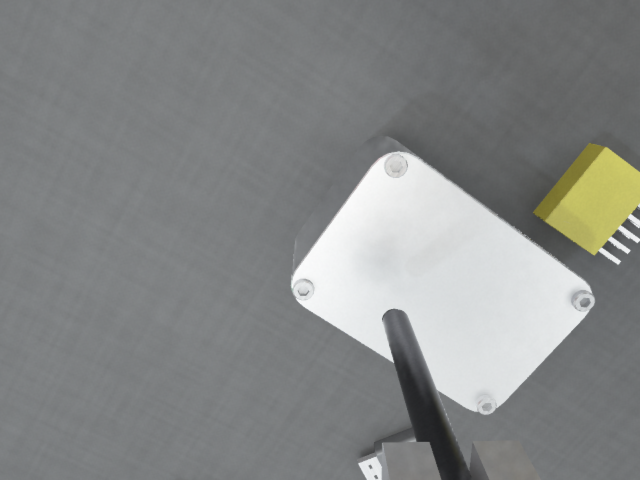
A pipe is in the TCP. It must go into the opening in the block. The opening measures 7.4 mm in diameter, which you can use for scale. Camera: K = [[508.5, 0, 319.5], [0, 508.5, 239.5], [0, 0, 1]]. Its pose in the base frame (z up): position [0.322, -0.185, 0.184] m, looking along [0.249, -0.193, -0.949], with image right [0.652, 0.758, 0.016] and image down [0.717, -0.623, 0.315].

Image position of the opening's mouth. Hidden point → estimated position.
(393, 319)
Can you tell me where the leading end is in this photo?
(395, 321)
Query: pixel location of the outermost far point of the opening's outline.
(396, 328)
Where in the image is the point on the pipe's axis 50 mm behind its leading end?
(439, 449)
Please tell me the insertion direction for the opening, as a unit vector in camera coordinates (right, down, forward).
[-0.02, -0.31, 0.95]
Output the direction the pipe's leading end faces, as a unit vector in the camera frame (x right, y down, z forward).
[-0.02, -0.31, 0.95]
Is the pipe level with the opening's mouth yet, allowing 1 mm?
No
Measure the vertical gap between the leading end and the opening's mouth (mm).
21 mm
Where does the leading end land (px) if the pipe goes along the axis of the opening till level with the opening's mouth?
(385, 290)
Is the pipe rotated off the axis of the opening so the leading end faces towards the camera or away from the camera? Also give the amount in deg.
0.0°
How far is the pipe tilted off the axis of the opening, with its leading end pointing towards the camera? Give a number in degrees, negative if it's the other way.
0.0
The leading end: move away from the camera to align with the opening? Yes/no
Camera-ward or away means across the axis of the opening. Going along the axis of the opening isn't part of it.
Yes
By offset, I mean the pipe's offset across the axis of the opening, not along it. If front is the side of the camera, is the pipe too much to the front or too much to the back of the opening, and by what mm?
Too much to the front, 11 mm.
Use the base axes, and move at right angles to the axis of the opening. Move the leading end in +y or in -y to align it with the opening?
-y
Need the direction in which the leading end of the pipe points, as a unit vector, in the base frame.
[0.00, 0.00, -1.00]
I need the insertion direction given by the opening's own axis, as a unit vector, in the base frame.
[0.00, 0.00, -1.00]
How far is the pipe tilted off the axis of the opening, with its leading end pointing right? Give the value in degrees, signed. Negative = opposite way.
0.0
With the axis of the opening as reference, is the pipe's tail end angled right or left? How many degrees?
0.0°
